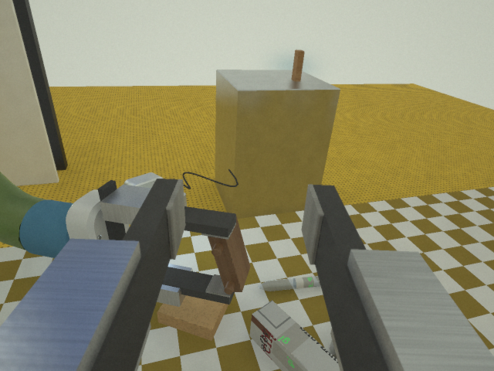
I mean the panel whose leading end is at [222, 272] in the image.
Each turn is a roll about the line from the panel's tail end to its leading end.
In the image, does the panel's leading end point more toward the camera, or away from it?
toward
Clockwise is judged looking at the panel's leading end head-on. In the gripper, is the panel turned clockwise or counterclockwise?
counterclockwise
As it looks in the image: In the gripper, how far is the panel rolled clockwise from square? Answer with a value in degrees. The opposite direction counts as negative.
-14
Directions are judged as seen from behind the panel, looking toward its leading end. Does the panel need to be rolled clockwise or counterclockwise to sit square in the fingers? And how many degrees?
14 degrees counterclockwise
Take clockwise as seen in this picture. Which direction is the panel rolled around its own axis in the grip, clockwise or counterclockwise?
counterclockwise
